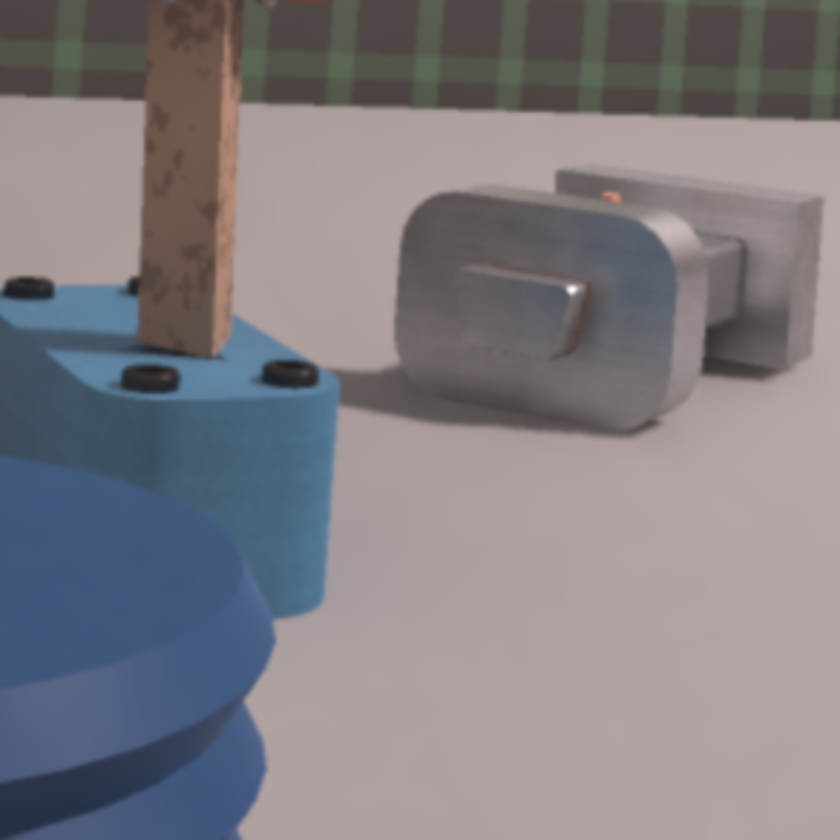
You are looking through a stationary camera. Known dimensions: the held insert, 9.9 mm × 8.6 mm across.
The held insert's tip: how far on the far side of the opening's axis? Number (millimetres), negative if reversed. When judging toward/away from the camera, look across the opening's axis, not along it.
0.6

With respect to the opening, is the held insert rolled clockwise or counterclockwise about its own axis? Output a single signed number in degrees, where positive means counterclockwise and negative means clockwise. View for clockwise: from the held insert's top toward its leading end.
-29.5

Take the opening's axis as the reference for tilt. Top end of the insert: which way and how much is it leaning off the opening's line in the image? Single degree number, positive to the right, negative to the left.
-1.9°

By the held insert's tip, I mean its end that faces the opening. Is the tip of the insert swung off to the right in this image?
Yes.

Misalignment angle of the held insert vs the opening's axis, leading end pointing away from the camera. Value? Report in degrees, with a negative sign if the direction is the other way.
1.3
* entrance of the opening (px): (176, 348)
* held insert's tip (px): (193, 345)
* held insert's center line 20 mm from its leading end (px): (200, 146)
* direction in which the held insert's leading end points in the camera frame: [-0.04, 1.00, 0.05]
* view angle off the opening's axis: 77.9°

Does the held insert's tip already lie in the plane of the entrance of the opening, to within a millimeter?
yes
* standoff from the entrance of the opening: 0.3 mm
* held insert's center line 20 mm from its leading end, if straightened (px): (207, 146)
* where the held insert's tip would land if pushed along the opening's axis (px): (193, 348)
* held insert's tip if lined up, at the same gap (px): (176, 345)
